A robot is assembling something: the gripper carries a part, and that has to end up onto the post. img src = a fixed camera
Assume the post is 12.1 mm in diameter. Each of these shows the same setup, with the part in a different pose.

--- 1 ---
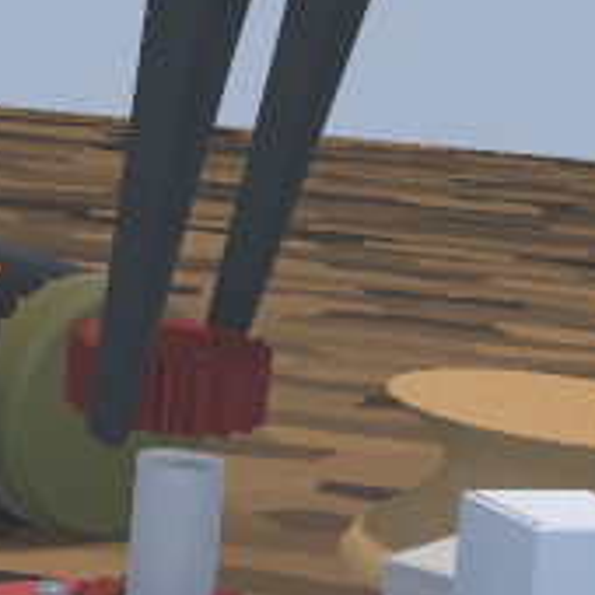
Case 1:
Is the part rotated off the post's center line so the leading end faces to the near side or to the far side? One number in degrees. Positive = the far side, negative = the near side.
4.5
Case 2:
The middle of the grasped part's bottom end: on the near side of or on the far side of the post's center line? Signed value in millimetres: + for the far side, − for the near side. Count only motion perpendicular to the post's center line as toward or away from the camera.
-13
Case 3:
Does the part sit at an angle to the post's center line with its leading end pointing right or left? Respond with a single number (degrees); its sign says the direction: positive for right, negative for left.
-0.9
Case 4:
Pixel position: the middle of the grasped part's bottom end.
(163, 407)

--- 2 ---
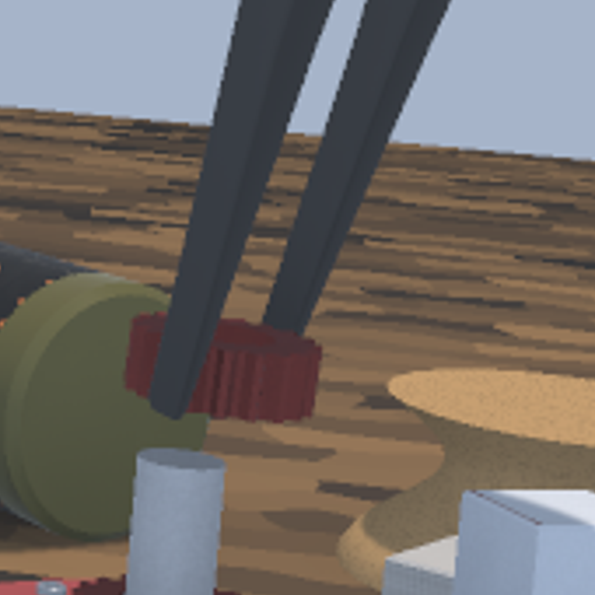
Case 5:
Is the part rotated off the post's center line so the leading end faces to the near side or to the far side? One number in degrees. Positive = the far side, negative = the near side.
0.5
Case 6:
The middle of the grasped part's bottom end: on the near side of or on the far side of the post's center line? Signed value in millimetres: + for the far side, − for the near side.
9
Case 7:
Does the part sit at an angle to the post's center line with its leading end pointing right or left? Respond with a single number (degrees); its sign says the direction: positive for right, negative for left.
-2.8
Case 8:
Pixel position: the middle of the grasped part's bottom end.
(218, 397)

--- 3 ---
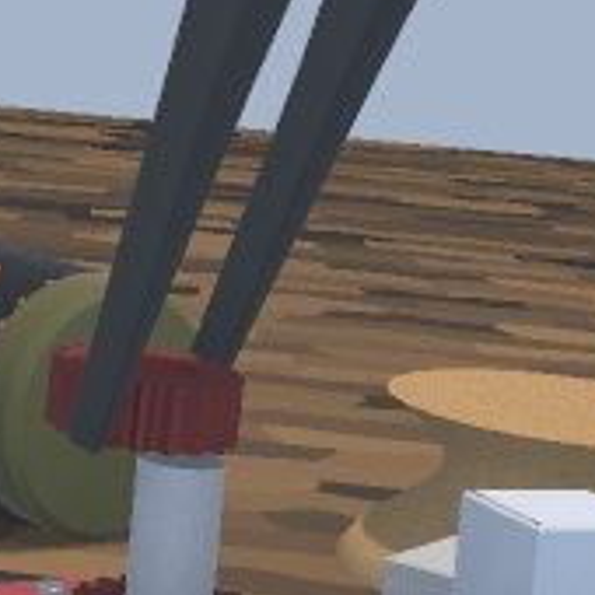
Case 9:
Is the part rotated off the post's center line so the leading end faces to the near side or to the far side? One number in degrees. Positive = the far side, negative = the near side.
1.0
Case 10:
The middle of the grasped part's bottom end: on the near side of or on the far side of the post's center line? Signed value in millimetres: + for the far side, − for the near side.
3
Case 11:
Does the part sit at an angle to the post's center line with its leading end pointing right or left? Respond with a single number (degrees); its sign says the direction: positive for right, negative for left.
-2.1
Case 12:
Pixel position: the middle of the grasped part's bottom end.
(140, 430)

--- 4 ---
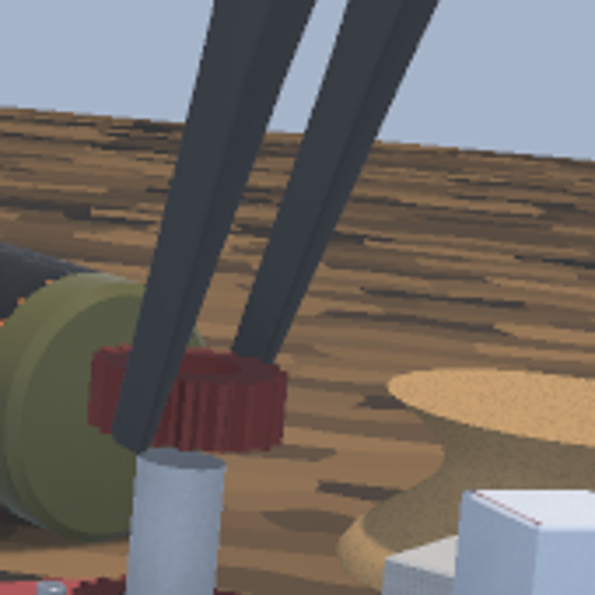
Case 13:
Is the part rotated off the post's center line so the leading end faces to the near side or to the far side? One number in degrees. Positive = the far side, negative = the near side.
0.0
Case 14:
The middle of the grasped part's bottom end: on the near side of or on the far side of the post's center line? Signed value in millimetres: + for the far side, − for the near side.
0
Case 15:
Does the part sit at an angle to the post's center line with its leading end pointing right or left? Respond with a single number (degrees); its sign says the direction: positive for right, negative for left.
0.0
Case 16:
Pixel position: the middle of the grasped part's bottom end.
(184, 430)

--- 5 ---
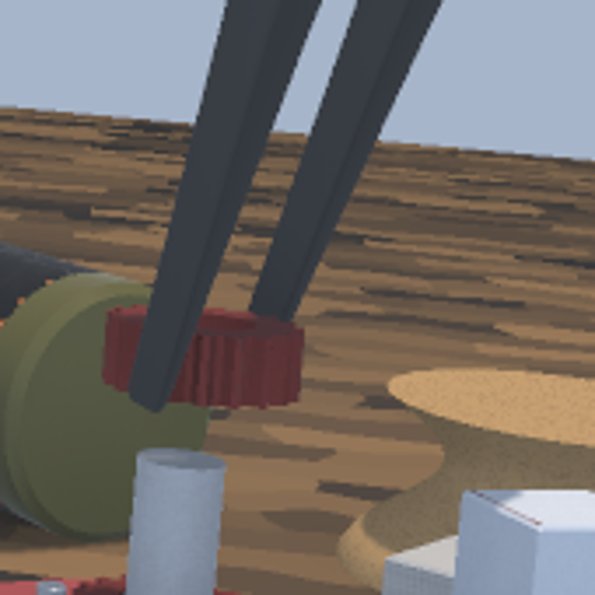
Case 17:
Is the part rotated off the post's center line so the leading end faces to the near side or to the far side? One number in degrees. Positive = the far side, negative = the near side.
-1.1
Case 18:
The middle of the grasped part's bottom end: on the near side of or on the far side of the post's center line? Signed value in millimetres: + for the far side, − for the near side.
-3
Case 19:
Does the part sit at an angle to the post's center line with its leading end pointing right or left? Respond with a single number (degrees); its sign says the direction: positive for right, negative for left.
0.8
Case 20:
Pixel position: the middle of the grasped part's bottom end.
(200, 388)

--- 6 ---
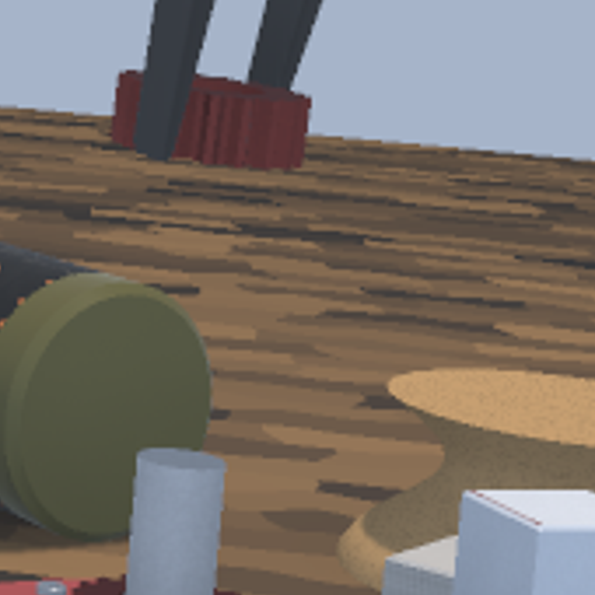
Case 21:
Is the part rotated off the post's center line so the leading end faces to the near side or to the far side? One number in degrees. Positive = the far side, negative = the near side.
1.2
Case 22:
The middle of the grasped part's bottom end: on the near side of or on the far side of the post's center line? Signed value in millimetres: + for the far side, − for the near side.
5
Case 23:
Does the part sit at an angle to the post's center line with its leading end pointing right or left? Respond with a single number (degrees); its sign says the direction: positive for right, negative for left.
-2.4
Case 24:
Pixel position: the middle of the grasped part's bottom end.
(206, 151)

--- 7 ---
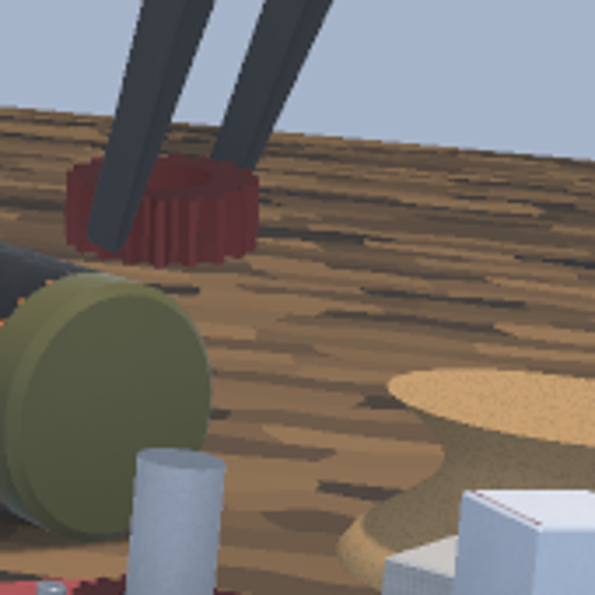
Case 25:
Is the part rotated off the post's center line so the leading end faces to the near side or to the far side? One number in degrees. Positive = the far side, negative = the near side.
8.0
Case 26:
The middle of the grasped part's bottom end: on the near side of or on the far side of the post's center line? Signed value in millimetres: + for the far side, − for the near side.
7
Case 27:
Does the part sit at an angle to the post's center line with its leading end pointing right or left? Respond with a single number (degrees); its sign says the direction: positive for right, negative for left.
3.7
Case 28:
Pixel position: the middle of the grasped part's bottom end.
(160, 240)

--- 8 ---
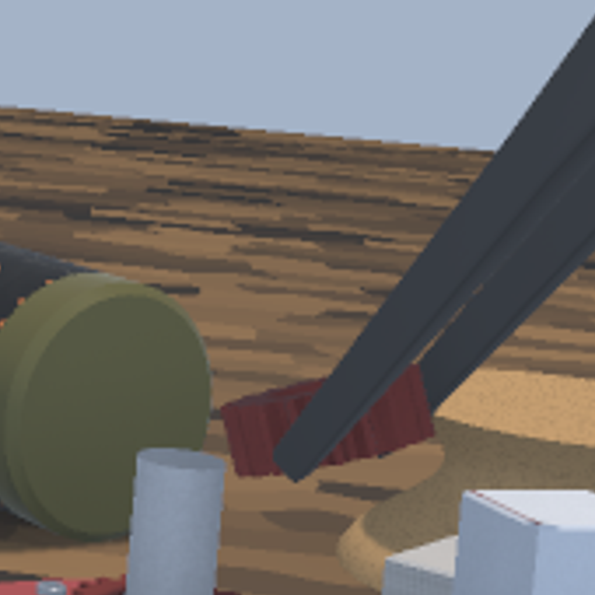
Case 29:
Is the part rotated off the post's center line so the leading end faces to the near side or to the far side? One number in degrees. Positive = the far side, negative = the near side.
-6.3
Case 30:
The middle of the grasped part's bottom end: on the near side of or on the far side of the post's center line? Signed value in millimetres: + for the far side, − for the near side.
-9
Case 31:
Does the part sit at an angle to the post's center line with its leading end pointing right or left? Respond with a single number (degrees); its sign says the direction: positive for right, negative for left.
18.7
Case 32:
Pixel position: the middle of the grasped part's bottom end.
(335, 454)
